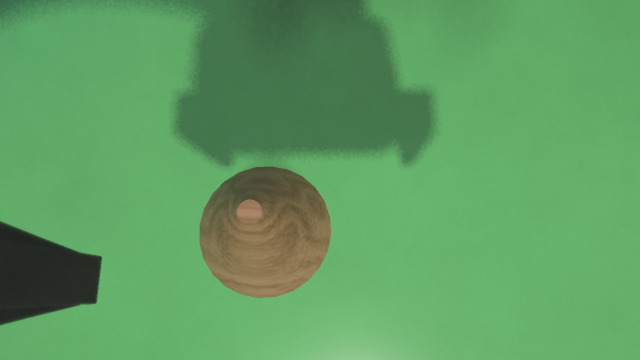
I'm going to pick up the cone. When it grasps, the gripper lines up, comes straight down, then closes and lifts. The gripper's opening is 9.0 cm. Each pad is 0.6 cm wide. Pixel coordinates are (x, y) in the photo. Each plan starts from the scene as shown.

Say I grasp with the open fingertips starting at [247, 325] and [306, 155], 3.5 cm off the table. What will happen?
It slips out as the fingers close.

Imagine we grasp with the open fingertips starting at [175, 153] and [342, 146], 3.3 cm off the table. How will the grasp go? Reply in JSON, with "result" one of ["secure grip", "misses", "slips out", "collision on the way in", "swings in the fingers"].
{"result": "misses"}

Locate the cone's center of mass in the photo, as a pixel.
[261, 225]
